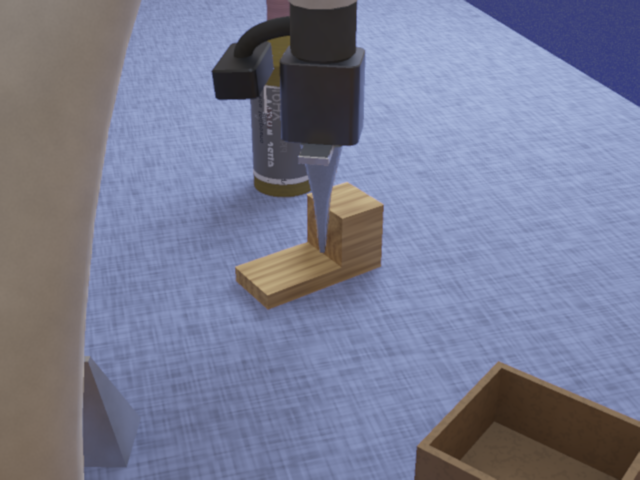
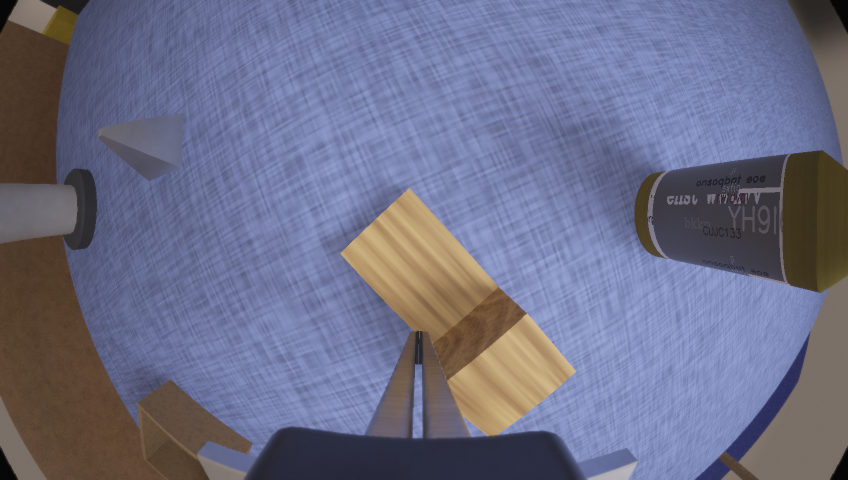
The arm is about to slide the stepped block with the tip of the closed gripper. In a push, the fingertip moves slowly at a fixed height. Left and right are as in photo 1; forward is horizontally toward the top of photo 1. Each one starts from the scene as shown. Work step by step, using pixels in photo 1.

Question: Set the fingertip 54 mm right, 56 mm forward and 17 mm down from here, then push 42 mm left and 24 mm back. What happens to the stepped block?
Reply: Center of mass: (328, 243)
Path: (382, 235) to (335, 248)
The line of the push goes through the center of mass.
That leaves almost no lever to turn it.
Answer: It slides along with almost no turn.

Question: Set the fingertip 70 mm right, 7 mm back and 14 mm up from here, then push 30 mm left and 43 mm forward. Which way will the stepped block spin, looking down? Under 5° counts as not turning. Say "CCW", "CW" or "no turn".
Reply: Center of mass: (328, 243)
Path: (408, 240) to (369, 214)
Looking along the push, its line passes 33 mm right of the center of mass.
Pushing on the right turns it counterclockwise.
Answer: CCW

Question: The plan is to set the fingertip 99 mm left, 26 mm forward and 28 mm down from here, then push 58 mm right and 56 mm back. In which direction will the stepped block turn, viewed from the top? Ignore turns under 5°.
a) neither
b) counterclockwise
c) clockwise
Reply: Center of mass: (328, 243)
Path: (208, 263) to (272, 299)
Looking along the push, its line passes 74 mm right of the center of mass.
Pushing on the right turns it counterclockwise.
Answer: b

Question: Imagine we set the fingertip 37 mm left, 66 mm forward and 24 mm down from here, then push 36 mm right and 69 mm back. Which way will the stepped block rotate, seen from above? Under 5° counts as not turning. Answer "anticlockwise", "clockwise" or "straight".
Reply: Center of mass: (328, 243)
Path: (281, 236) to (321, 277)
Looking along the push, its line passes 20 mm right of the center of mass.
Pushing on the right turns it counterclockwise.
Answer: anticlockwise

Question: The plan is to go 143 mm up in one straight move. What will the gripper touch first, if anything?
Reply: Path of the gripper's tip: (322, 251) to (323, 86)
Height above the table: 33 mm to 176 mm
Nothing is in the way.
Answer: Nothing

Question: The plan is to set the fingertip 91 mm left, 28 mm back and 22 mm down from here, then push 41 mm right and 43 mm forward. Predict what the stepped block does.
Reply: Center of mass: (328, 243)
Path: (210, 291) to (264, 263)
Looking along the push, its line passes 31 mm left of the center of mass.
Pushing on the left turns it clockwise.
Answer: It slides, and turns clockwise by about 10° (seen from above).
